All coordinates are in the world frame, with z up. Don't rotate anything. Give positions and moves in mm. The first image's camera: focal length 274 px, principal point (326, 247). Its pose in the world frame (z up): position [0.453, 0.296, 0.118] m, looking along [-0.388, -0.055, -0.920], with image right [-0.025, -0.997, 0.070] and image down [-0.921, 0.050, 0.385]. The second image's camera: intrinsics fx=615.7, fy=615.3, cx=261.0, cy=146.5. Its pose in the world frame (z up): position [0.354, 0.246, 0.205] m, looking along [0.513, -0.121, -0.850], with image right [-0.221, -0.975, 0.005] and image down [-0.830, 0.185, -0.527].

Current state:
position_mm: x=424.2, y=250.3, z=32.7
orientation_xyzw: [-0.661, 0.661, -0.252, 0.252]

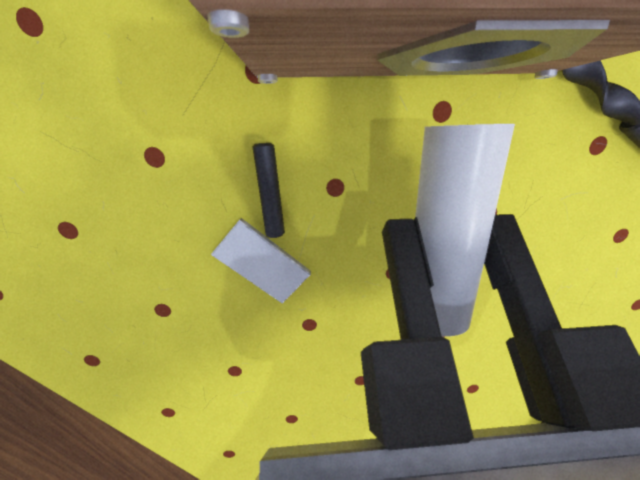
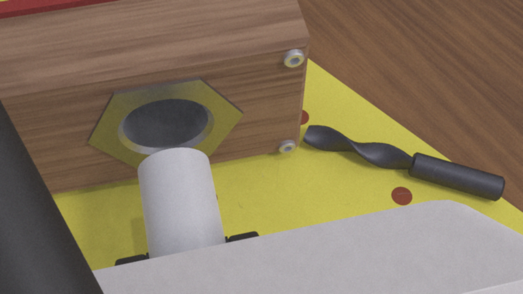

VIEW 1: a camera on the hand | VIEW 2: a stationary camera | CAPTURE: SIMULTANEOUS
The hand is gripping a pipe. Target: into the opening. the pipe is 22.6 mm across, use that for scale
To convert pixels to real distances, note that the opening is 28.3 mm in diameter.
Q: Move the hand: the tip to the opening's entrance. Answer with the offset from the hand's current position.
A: x=16.1, y=0.0, z=-1.4
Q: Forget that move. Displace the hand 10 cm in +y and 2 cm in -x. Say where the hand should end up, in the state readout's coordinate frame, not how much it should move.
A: x=404.2, y=350.3, z=32.7
